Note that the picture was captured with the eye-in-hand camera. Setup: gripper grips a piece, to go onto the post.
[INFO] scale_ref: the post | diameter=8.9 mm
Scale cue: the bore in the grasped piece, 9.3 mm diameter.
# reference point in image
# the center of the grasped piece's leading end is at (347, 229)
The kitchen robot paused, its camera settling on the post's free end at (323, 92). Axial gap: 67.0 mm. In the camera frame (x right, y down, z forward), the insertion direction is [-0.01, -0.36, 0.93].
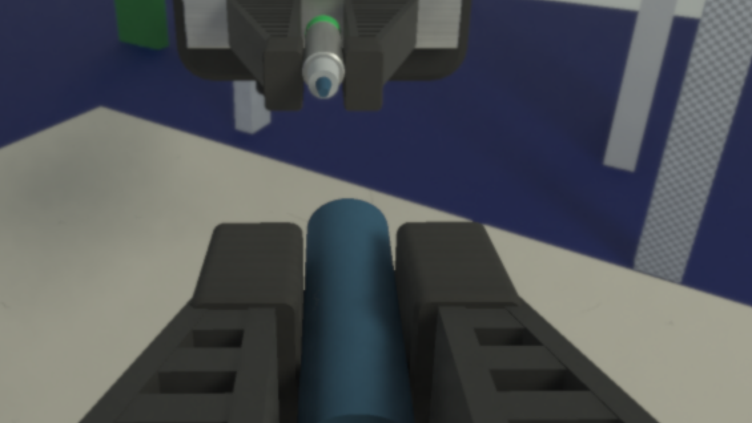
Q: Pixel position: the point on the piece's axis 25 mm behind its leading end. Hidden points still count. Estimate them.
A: (354, 390)
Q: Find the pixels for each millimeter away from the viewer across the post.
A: 3.6
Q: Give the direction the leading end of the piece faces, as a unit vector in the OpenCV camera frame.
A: [0.01, -0.47, 0.88]
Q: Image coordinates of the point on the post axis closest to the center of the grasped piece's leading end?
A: (325, 256)
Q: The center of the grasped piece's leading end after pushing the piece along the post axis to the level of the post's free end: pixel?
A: (335, 75)
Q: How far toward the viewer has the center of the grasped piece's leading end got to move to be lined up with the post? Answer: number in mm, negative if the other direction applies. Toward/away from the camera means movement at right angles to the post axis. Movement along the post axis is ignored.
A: -4.6
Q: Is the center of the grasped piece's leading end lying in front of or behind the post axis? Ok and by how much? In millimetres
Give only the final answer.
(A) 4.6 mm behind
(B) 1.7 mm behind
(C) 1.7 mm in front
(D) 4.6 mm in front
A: D
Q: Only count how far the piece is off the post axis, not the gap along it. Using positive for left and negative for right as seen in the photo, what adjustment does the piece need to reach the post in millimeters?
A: +3.3 mm
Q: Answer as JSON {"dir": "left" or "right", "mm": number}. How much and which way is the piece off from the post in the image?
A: {"dir": "right", "mm": 3.3}
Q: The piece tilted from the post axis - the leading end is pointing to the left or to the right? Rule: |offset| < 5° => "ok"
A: ok
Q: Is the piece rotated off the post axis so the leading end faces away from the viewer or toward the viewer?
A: Toward
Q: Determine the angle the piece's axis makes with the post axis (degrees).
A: 7°
